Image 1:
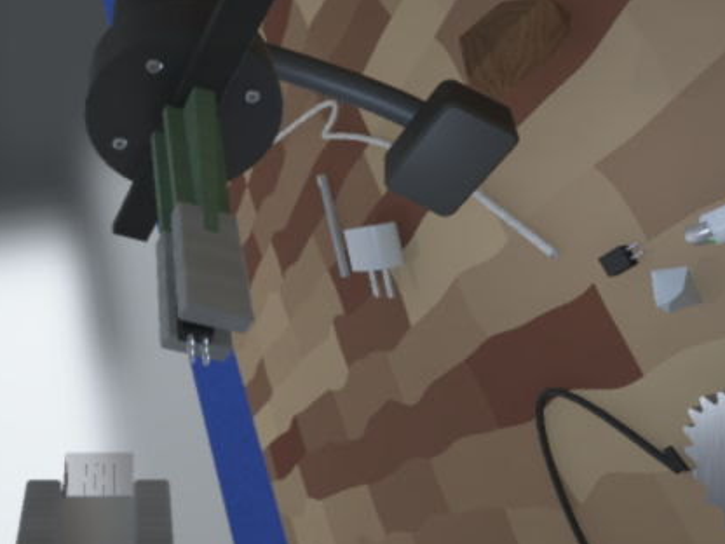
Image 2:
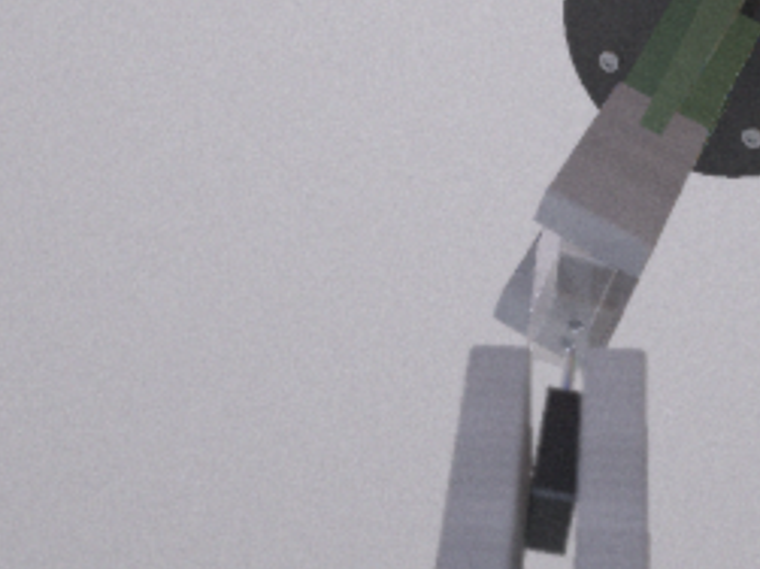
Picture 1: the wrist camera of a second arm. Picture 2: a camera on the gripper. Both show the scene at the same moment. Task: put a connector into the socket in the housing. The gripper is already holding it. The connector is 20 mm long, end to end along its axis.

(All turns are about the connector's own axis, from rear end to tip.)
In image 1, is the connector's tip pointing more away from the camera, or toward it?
toward
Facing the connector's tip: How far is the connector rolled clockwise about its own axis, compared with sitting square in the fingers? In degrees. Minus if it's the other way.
-8
